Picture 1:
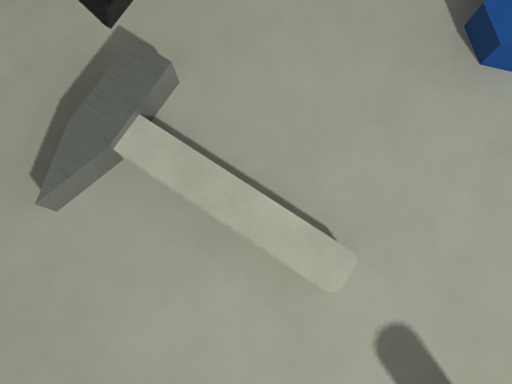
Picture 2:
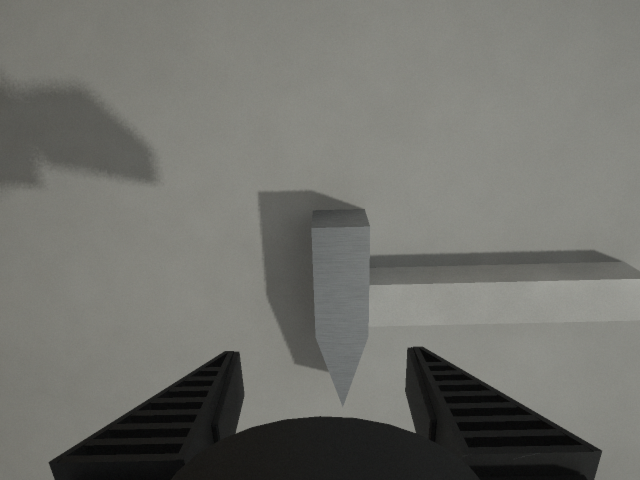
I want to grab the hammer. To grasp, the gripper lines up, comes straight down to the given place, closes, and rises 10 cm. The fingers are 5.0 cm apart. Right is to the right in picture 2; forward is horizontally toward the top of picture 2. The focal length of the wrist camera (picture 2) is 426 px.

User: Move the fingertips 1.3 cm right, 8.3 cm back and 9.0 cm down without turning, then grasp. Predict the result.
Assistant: It swings in the fingers, since they grip too far from its center of mass.

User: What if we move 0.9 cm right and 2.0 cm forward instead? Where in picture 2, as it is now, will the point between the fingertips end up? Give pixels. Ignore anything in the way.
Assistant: (357, 315)

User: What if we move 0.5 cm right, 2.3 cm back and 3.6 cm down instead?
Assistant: (334, 359)
